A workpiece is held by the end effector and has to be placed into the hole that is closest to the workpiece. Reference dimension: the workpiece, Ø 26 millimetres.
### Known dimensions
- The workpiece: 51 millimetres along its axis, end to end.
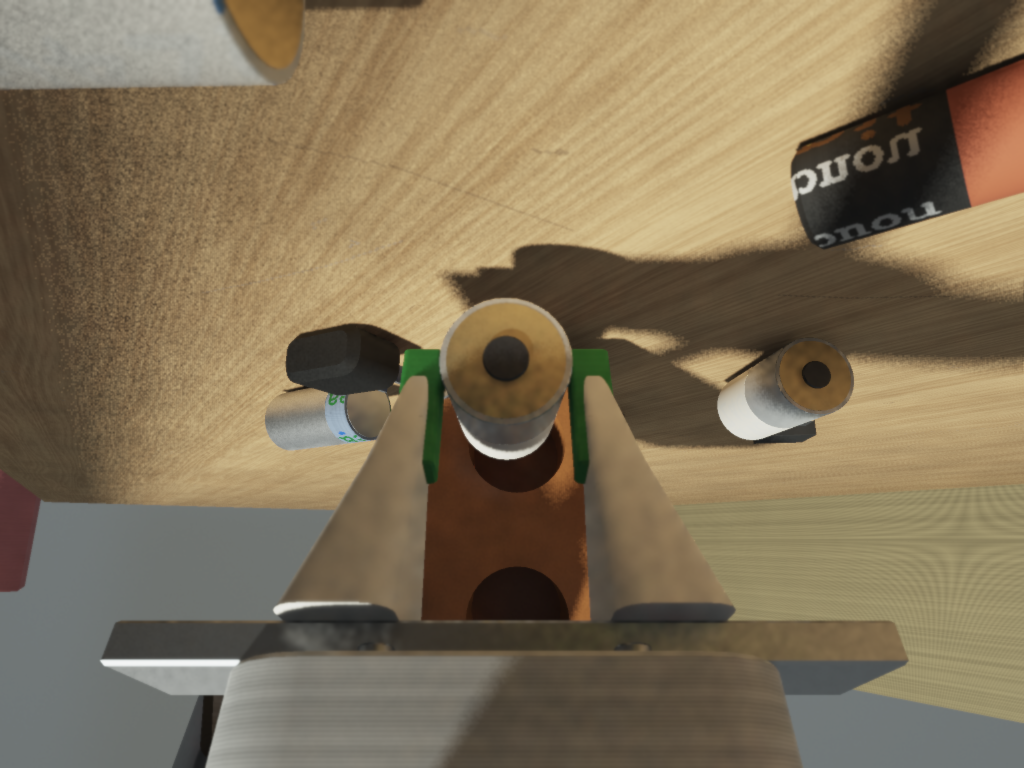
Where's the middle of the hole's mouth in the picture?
[516, 443]

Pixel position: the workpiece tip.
[506, 412]

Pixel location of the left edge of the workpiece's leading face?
[459, 412]

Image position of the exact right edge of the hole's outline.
[565, 443]

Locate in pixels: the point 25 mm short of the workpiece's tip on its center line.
[506, 390]

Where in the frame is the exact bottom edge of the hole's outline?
[517, 492]

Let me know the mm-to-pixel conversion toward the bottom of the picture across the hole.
3.3

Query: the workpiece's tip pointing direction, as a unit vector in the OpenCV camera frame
[0.00, 0.24, 0.97]

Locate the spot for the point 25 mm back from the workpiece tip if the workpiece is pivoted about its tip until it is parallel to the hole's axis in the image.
[506, 390]

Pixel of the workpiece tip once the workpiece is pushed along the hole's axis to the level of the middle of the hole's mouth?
[506, 423]

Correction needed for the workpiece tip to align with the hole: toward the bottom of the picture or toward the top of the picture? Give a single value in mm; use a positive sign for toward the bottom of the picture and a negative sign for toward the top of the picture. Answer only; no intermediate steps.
6
